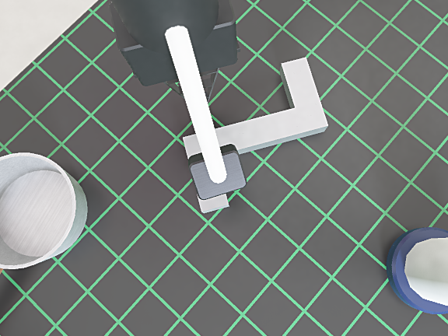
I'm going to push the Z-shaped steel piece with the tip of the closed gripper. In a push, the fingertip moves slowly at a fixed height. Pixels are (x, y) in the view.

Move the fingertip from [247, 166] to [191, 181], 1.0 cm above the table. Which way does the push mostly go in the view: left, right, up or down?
left

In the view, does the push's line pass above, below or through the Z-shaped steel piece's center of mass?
Below it

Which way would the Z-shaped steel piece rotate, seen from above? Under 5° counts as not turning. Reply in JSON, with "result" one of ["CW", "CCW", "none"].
{"result": "CW"}
